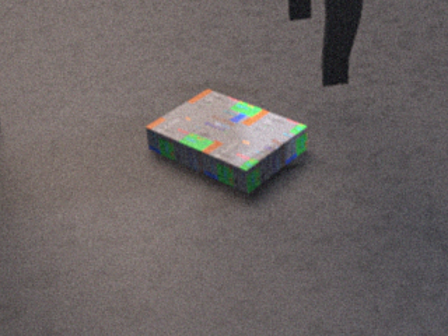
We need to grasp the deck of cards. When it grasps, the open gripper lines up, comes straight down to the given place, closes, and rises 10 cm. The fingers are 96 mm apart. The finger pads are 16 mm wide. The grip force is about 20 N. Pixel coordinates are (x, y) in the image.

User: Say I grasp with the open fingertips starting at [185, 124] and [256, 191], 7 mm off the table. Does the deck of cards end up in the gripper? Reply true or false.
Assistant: false
